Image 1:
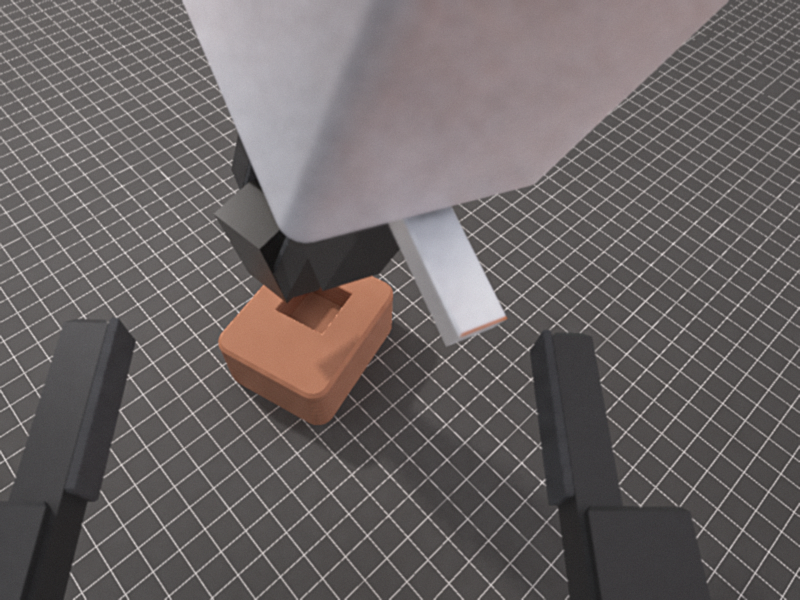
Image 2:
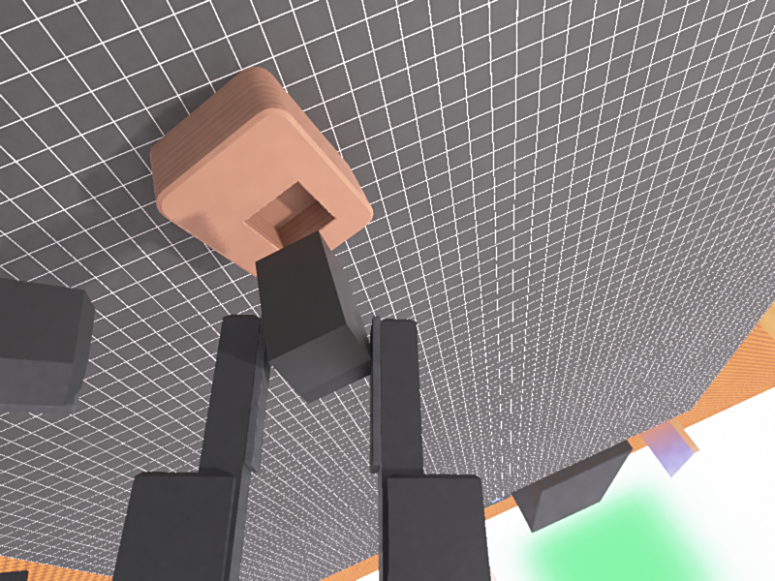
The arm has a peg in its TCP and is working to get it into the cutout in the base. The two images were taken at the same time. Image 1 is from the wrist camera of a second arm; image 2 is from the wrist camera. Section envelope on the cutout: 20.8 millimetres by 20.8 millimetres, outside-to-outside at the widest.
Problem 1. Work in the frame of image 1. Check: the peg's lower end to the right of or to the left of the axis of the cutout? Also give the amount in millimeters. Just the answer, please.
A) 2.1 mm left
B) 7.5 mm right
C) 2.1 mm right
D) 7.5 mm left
D
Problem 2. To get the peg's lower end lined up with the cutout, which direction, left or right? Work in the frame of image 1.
Right
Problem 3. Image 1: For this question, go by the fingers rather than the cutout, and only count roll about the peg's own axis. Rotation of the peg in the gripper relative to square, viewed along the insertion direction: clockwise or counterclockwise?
Counterclockwise
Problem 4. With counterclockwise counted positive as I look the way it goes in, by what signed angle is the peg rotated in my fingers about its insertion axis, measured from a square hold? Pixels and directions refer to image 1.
26°
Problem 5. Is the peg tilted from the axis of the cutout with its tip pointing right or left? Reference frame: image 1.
Right
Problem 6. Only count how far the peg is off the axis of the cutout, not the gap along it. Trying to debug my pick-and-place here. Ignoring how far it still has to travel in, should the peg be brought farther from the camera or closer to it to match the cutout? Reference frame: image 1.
Farther
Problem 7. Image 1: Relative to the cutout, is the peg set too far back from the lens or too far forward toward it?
Too far forward toward the lens, 5.5 mm.
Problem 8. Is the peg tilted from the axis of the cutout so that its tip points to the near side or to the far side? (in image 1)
Far side
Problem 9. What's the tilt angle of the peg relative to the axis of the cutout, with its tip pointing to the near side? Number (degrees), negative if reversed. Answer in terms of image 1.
-8
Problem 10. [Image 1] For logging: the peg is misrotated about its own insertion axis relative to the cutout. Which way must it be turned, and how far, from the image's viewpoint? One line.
counterclockwise 11 degrees
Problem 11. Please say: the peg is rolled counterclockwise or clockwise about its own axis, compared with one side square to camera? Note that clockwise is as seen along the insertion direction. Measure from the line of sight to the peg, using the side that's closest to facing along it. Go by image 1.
Counterclockwise
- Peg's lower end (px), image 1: (286, 268)
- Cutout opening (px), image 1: (314, 301)
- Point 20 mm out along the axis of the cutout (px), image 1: (309, 269)
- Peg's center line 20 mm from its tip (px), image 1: (272, 236)
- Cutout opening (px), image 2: (291, 221)
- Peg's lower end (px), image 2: (303, 269)
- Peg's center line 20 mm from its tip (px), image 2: (315, 321)
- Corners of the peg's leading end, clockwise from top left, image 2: (255, 261), (318, 230), (347, 277), (289, 305)
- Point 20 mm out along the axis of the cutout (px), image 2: (308, 264)
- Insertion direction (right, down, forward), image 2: [-0.35, -0.72, 0.60]
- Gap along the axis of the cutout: 29.4 mm
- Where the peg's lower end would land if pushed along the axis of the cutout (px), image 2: (278, 201)
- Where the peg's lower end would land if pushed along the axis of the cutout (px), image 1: (296, 316)
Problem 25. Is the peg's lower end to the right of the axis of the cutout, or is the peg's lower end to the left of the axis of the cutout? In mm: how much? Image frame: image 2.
Left, 1.8 mm
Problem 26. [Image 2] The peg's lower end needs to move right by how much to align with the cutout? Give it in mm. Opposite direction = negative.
1.8
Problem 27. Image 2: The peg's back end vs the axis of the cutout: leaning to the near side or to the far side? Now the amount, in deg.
Near side, 9°
